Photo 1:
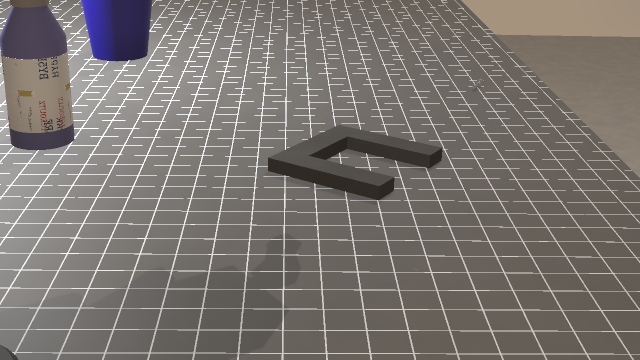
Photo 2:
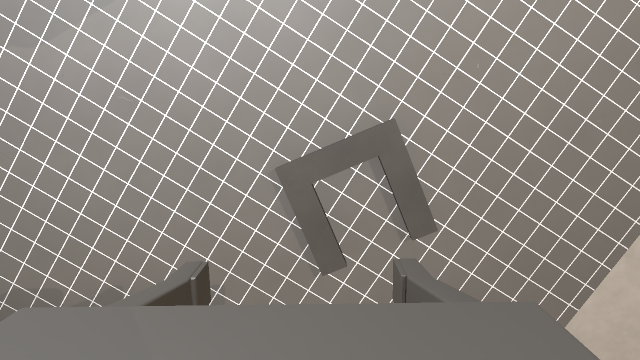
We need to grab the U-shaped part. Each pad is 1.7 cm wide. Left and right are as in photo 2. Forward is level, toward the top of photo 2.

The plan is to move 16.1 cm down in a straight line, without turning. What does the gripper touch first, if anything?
Nothing
